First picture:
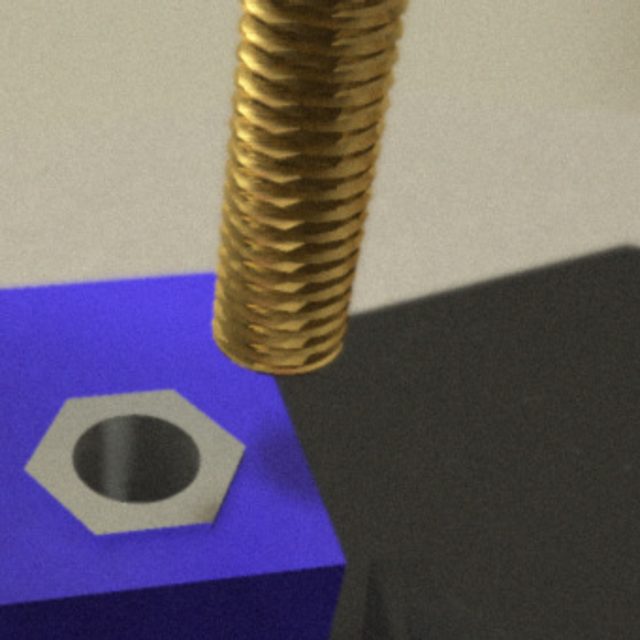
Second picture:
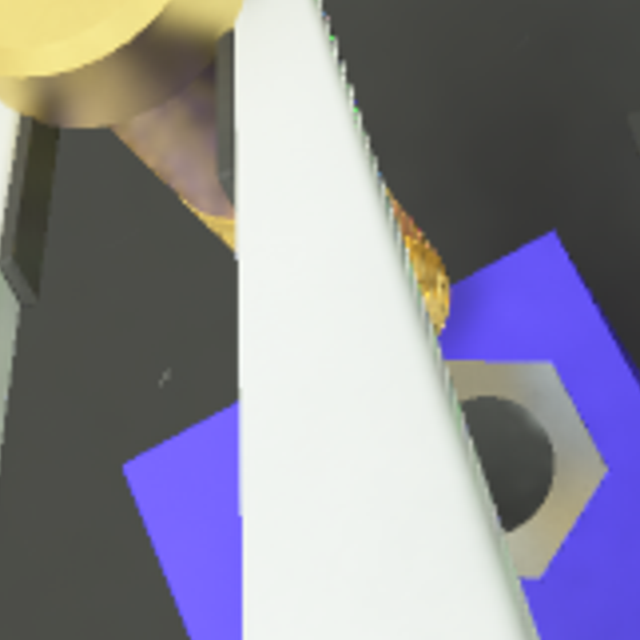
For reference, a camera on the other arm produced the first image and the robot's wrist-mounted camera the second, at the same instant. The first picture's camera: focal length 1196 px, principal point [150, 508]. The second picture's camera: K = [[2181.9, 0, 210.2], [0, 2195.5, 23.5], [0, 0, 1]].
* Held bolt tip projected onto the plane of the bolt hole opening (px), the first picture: [261, 444]
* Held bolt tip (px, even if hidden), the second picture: [385, 301]
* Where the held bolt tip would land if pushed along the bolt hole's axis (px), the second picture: [423, 345]
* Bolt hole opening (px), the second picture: [484, 465]
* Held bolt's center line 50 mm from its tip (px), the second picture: [243, 141]
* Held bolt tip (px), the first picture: [276, 337]
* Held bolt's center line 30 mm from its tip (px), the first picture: [310, 99]
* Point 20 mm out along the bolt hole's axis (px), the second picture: [442, 421]
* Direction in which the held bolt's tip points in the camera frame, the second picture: [0.33, 0.40, 0.85]
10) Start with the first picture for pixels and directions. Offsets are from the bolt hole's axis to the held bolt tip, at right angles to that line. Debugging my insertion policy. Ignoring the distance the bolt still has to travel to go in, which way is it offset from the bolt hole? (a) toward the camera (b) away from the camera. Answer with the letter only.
b
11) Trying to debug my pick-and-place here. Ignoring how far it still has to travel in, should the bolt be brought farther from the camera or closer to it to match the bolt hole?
Closer
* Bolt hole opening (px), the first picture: [136, 457]
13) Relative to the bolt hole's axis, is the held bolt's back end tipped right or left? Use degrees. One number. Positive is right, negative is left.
0
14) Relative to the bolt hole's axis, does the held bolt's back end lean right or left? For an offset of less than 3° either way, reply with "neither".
neither
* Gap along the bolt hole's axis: 17 mm
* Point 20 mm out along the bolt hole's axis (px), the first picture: [141, 331]
